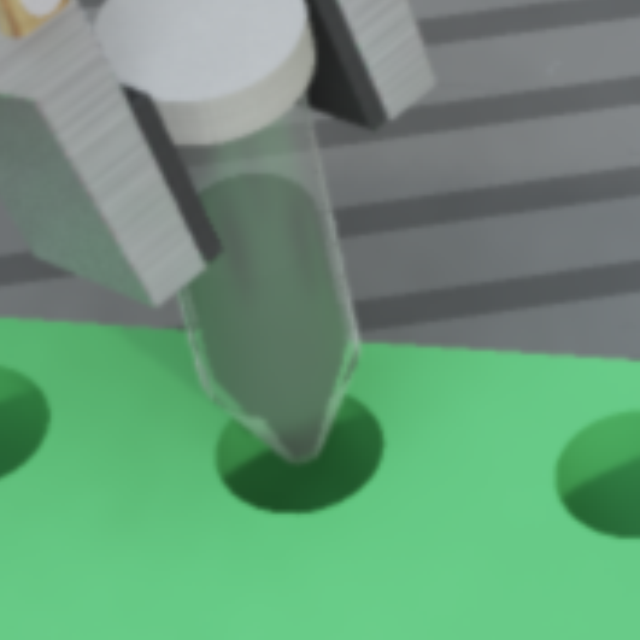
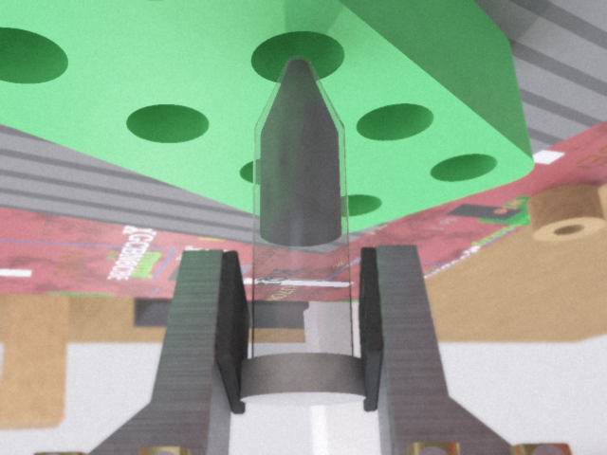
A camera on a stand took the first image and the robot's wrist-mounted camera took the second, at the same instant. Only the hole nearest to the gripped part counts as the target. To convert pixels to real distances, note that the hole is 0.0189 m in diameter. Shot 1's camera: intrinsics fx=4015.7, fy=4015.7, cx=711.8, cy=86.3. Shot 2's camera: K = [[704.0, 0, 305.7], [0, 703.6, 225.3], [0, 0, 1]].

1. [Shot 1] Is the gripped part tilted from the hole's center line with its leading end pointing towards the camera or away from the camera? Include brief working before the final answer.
If it were straight, the gripped part would be seen about 42° from end-on
It's seen about 40° from end-on
Its back end leans 42 - 40 = 2° towards the camera, so its leading end points away from the camera
Final answer: away
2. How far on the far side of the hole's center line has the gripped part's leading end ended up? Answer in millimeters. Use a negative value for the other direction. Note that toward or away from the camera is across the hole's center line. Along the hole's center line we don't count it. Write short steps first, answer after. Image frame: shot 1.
Shot 1: leading end at [301, 448], hole at [299, 449]
Shot 2: leading end at [298, 61], hole at [297, 59]
Let g be the gap along the axis, d the offset away from shot 1's camera, and s the offset to the right in shot 1
s ≈ 0.2 mm
In shot 1 it looks 0.1 mm out along the axis: 0.67 g + 0.74 d = 0.1
In shot 2 it looks 0.3 mm out along the axis: 0.84 g - 0.44 d + 0.33 s = 0.3
Solving: g = 0.2 mm, d = -0.1 mm
Final answer: -0.1
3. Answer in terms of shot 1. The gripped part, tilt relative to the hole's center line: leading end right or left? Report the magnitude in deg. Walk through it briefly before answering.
Leading end at [301, 448]
50 mm back along its center line: [226, 139]
If it were straight, that would be at [250, 123]
The difference has a component of 25.9 px left
At about 9.83 px/mm, that's 25.9 / 9.83 = 2.6 mm
Its back end leans asin(2.6 / 50) = 3° that way, so its leading end points right
Final answer: 3 degrees right
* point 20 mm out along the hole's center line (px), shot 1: [280, 326]
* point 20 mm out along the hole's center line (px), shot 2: [305, 148]
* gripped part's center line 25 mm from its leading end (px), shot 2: [300, 174]
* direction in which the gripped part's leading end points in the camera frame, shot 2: [-0.02, -0.94, 0.34]
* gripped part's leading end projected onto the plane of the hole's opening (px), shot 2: [298, 59]
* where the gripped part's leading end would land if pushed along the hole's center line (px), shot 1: [301, 449]
